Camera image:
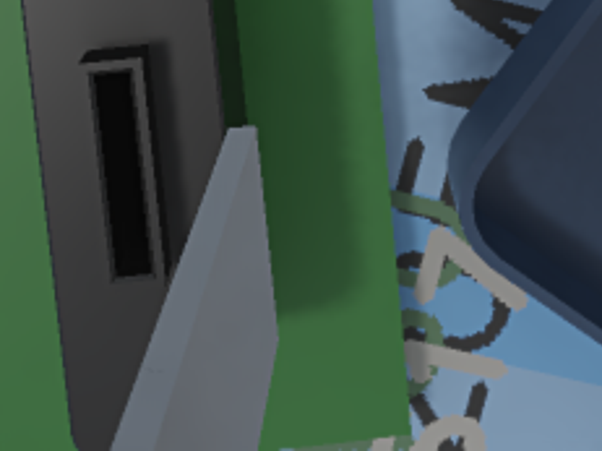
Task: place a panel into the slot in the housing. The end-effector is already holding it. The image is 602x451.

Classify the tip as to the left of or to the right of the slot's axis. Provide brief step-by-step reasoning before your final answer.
Tip at [254, 234], slot at [122, 176]
Gap along the axis ≈ 26.7 mm
Pushed straight in, it lands at [261, 166]
Its miss has a component of 132.6 px to the right
Scale that way ≈ 6.64 px/mm
Offset = 132.6 / 6.64 = 20.0 mm
=> Right
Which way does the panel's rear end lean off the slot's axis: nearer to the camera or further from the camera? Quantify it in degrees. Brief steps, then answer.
Tip at [254, 234]
30 mm back along its center line: [223, 352]
If it were straight, that would be at [242, 338]
The difference has a component of 18.8 px further from the camera
At about 8.75 px/mm, that's 18.8 / 8.75 = 2.1 mm
Its rear end leans asin(2.1 / 30) = 4° that way, so its tip points nearer to the camera
=> 4° further
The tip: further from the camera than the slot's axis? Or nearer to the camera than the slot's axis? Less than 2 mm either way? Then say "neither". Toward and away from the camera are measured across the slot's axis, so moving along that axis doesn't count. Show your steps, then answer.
Tip at [254, 234], slot at [122, 176]
Gap along the axis ≈ 26.7 mm
Pushed straight in, it lands at [261, 166]
Its miss has a component of 42.2 px nearer to the camera
Scale that way ≈ 6.47 px/mm
Offset = 42.2 / 6.47 = 6.5 mm
=> Nearer
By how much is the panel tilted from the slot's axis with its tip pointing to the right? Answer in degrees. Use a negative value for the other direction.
3
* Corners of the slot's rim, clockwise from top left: [92, 76], [129, 72], [151, 275], [115, 279]
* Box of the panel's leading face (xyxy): [228, 125, 278, 340]
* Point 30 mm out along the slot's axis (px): [89, 256]
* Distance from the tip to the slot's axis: 21.0 mm
